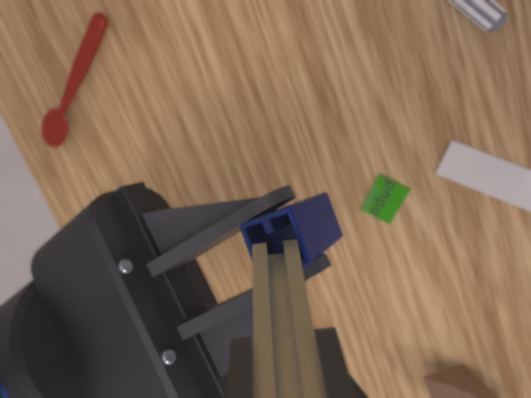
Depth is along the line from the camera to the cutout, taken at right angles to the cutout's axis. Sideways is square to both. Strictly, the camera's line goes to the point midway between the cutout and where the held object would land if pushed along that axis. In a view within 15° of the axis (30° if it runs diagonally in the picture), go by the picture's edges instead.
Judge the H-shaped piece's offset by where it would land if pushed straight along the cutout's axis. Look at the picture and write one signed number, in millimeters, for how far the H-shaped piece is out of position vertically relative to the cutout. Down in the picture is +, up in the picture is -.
+4 mm
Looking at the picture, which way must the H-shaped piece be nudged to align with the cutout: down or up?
Up
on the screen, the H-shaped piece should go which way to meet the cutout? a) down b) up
b
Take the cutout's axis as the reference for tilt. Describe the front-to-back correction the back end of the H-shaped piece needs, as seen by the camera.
Leaning away from the camera
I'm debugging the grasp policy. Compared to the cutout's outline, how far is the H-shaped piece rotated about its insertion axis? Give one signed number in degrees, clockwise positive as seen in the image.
18°
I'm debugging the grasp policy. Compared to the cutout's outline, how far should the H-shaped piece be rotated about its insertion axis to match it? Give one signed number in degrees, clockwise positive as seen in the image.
-18°
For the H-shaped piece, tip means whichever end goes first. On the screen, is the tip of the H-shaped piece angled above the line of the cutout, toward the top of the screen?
Yes
